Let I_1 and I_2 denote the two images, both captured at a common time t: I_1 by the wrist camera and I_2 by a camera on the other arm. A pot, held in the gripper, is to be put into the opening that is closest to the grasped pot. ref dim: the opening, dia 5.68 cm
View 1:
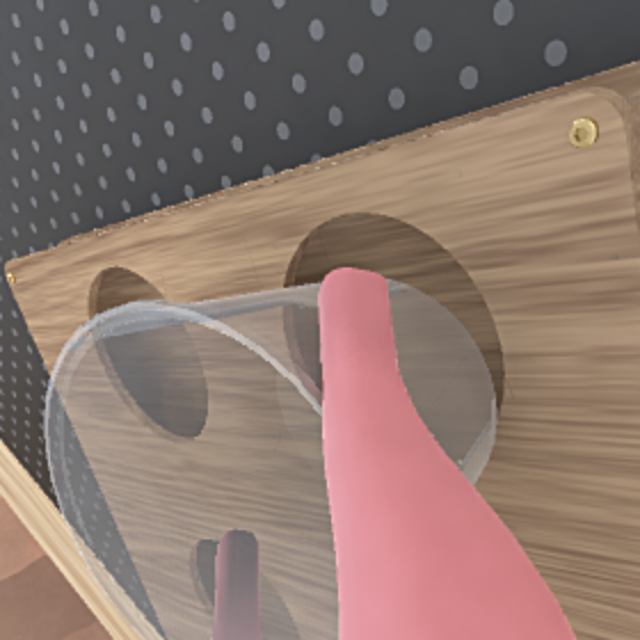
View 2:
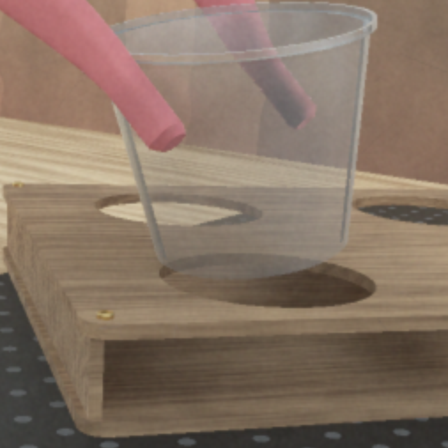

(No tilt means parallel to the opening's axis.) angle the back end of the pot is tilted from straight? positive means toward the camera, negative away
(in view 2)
+8.2°
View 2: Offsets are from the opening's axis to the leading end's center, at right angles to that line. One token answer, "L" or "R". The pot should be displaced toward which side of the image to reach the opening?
R
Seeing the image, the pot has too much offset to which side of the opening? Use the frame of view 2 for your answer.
The left
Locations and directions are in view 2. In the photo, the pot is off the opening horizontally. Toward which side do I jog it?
The right side
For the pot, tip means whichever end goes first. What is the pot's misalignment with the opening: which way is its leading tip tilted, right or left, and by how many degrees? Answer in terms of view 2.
Right, 8.2 degrees
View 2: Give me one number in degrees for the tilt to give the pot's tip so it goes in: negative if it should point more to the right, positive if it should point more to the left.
+8.2°
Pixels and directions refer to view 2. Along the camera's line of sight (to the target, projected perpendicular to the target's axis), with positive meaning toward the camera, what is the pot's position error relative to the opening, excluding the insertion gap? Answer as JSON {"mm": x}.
{"mm": -6.7}
